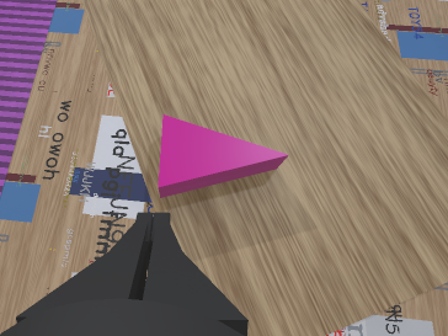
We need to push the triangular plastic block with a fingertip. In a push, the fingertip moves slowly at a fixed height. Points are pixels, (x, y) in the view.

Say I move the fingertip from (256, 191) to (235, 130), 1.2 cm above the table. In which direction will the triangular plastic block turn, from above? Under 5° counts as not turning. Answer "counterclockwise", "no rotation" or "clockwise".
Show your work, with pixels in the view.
In the view, it goes mostly up.
The center of mass is at (201, 158).
The push's line passes right of the center of mass.
Pushing up, right of the center of mass, turns it counterclockwise.
Answer: counterclockwise
